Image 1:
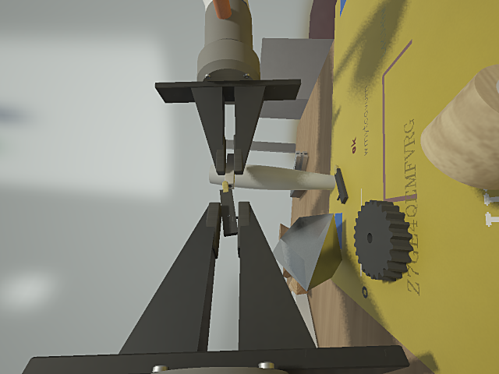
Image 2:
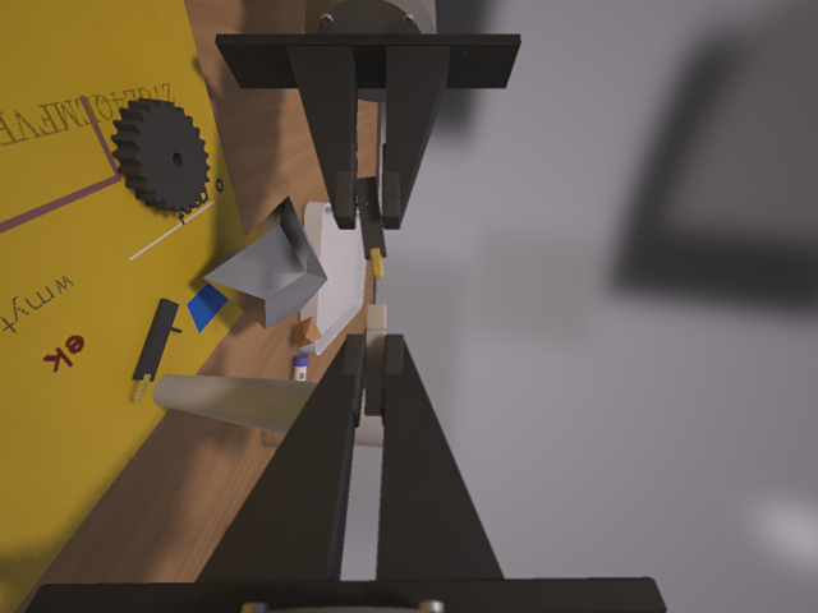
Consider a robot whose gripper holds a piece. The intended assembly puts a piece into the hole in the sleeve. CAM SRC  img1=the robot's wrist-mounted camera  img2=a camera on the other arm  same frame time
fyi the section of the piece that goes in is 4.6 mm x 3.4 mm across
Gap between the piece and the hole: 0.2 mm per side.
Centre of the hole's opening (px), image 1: (229,186)
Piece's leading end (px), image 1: (224,181)
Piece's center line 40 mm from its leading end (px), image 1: (230,226)
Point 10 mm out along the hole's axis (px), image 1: (228,195)
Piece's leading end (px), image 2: (378,278)
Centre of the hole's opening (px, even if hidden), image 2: (376,306)
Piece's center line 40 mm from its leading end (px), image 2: (367,191)
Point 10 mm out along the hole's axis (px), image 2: (376,283)
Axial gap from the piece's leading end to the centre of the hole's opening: 8.4 mm
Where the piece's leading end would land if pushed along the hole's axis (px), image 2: (378,298)
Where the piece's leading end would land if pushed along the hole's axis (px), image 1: (225,174)

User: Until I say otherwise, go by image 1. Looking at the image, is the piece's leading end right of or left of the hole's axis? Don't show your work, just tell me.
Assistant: Left

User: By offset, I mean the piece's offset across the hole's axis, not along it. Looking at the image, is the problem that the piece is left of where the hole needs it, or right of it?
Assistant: It's left of it.

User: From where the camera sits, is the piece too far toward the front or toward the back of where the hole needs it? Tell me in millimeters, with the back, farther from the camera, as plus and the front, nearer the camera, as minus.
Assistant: -12.4 mm

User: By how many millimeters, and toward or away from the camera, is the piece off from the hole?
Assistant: 12.4 mm toward the camera.

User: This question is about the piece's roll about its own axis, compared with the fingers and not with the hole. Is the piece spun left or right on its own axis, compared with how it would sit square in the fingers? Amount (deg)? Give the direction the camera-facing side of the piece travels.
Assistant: Can't tell exactly from this view: somewhere between 12° left and 46° right. A closer look or another angle would help.

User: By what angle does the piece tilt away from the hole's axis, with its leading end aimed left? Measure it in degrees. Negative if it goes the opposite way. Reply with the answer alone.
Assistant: 8

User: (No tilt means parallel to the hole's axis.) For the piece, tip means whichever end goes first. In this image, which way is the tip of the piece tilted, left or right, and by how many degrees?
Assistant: Left, 8 degrees

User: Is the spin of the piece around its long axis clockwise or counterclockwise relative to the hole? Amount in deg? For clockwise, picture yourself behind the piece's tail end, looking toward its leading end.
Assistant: Can't tell exactly from this view: somewhere between 23° clockwise and 35° counterclockwise. A closer look or another angle would help.

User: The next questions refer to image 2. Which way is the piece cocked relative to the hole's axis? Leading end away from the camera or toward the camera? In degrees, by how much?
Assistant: Toward, 4°

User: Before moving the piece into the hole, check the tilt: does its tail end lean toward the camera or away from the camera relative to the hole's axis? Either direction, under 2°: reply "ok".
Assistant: Away
